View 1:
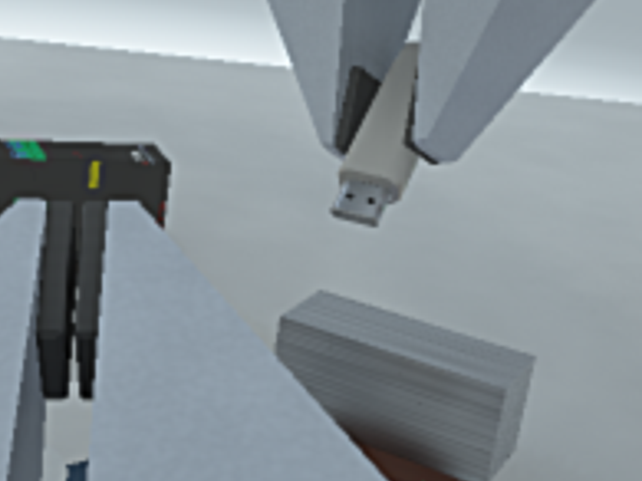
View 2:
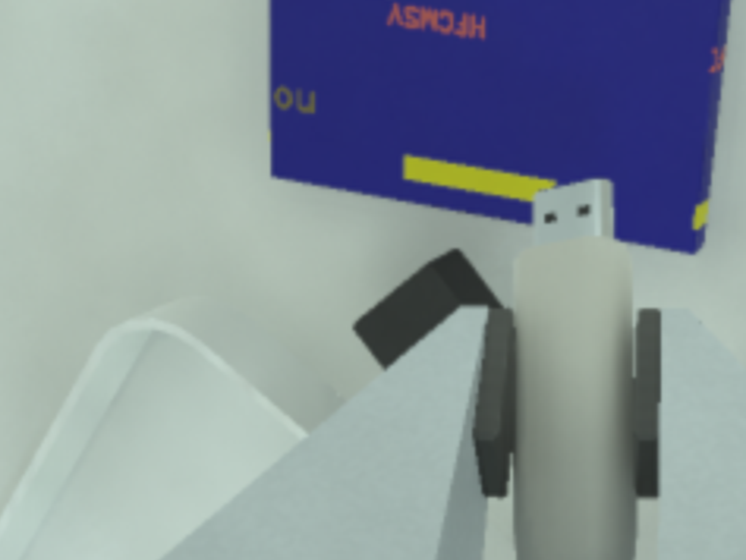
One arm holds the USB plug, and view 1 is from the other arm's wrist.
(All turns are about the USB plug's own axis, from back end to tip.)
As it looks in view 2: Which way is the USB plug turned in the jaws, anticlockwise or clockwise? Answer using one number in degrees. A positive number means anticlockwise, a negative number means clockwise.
+23
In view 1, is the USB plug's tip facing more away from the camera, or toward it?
toward
